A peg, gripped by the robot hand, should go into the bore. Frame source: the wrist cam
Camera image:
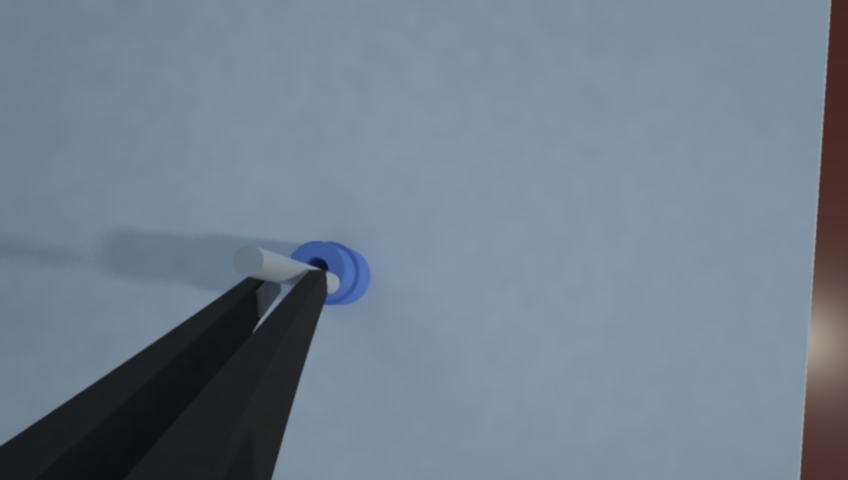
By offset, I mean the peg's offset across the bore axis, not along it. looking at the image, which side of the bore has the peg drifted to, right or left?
right
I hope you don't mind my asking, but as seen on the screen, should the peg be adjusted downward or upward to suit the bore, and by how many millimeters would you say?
Upward, 5.7 mm
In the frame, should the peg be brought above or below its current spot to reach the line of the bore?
Above
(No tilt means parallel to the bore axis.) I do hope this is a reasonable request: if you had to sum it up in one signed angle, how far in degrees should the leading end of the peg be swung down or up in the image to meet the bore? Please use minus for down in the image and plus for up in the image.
+2°
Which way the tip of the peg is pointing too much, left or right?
It points too much to the right.
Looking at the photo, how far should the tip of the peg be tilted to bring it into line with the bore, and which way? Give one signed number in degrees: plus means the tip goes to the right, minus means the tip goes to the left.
-3°
